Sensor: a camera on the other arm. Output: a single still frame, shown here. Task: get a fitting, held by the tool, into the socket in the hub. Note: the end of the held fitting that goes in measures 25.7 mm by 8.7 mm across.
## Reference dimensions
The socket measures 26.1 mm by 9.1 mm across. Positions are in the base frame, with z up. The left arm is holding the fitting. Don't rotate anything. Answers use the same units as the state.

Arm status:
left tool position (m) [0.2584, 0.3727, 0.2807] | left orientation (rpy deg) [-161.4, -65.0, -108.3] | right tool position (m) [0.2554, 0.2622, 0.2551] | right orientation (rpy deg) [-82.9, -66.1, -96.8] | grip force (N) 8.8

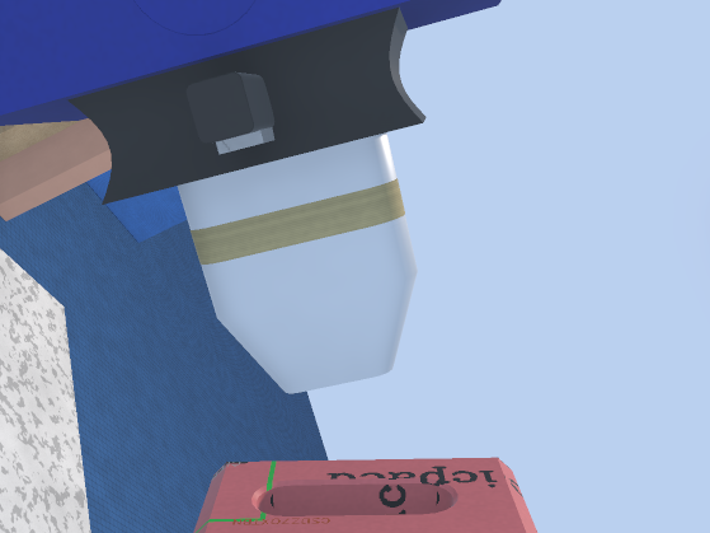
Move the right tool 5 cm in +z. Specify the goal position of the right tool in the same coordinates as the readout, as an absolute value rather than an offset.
[0.2554, 0.2622, 0.3051]
